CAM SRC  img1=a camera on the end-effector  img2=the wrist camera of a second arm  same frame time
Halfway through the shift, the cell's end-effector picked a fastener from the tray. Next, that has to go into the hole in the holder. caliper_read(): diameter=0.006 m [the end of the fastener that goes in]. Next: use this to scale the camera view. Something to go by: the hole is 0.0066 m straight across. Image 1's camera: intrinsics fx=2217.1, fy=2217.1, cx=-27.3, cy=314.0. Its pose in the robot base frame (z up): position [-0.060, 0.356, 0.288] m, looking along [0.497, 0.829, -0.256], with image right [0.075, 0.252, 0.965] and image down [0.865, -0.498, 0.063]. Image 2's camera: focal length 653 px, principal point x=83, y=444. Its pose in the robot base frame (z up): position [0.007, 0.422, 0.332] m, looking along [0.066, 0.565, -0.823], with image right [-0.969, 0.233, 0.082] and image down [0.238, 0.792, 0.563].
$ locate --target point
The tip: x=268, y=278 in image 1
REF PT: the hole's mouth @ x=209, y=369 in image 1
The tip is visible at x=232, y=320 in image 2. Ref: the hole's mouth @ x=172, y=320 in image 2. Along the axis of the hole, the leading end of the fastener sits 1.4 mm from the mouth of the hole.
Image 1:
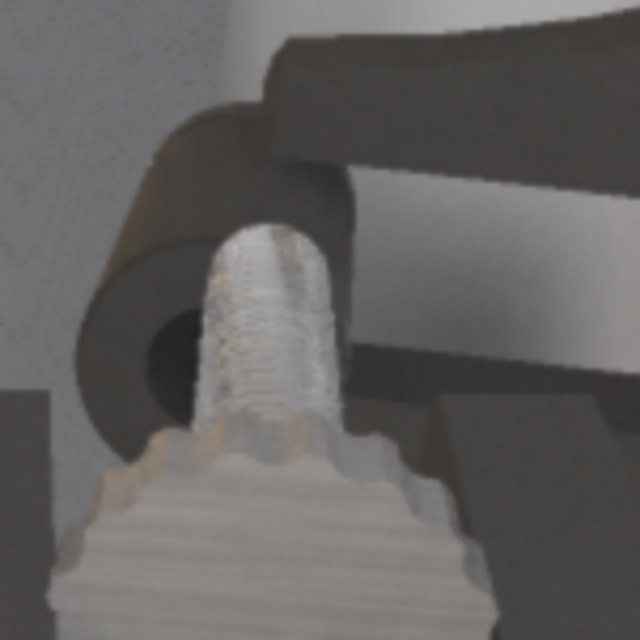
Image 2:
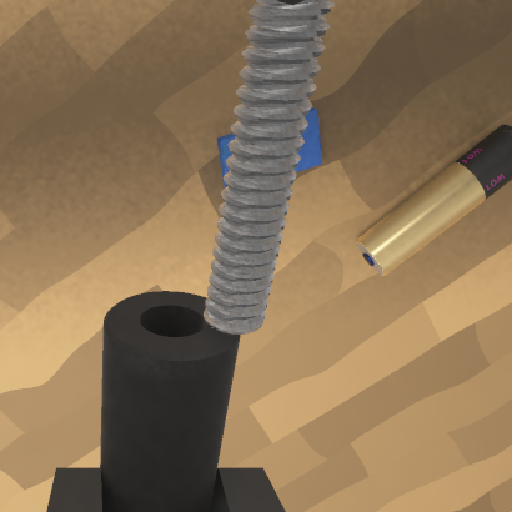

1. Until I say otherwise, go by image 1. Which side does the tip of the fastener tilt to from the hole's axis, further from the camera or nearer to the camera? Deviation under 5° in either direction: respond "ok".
ok

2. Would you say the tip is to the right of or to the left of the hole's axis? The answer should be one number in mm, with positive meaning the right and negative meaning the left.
1.9

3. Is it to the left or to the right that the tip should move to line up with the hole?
Left

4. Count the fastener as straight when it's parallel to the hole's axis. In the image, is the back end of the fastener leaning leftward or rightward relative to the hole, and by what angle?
Rightward, 3°

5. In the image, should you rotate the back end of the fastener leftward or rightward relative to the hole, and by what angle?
Leftward, 3°

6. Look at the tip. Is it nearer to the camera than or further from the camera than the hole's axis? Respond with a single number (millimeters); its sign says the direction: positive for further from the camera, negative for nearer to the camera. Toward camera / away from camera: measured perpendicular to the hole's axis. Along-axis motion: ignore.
-5.8

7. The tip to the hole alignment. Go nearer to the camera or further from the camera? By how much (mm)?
5.8 mm further
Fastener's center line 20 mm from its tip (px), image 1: x=268, y=414
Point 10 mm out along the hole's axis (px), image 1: x=194, y=437
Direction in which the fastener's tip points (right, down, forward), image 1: [0.13, -0.29, 0.95]
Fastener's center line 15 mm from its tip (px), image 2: x=262, y=161
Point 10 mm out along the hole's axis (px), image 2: x=181, y=224
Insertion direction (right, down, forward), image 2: [0.00, 0.77, 0.64]
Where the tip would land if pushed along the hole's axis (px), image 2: x=230, y=332
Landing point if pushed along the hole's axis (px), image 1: x=269, y=270

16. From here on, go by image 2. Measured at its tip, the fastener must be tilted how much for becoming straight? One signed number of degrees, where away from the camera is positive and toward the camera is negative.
-3°

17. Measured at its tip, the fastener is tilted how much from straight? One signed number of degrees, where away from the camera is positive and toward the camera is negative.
+3°

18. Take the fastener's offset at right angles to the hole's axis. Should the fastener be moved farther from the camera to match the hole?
Yes

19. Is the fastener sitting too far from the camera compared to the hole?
No
